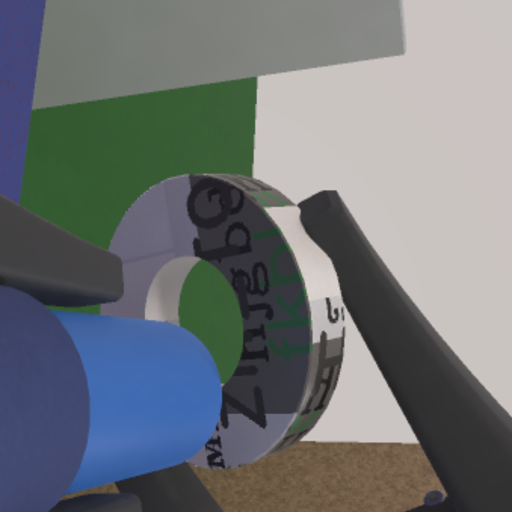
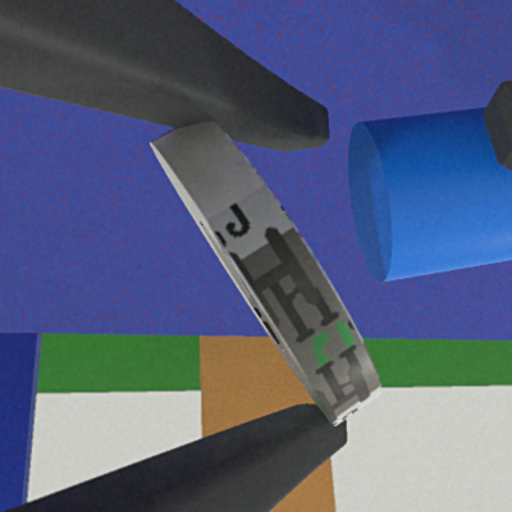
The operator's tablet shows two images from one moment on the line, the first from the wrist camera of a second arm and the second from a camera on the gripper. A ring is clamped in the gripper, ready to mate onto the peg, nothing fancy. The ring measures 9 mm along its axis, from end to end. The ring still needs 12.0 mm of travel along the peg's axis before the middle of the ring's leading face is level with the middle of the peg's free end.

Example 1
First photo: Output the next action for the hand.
Swing the ring's back end 9° down in the image and 22° away from the camera, pivoting on its leading end. Move the ring 11.7 mm down in the image and 1.2 mm away from the camera. Then slide it straight on.
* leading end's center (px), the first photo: (191, 325)
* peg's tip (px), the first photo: (153, 394)
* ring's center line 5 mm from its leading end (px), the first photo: (210, 322)
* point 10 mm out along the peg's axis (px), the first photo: (179, 392)
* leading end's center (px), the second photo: (288, 257)
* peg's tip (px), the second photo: (367, 202)
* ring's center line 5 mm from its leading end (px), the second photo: (261, 274)
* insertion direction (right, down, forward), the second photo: [0.96, -0.15, 0.22]
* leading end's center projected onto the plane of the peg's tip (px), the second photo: (360, 245)
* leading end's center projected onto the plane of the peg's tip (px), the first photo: (160, 322)
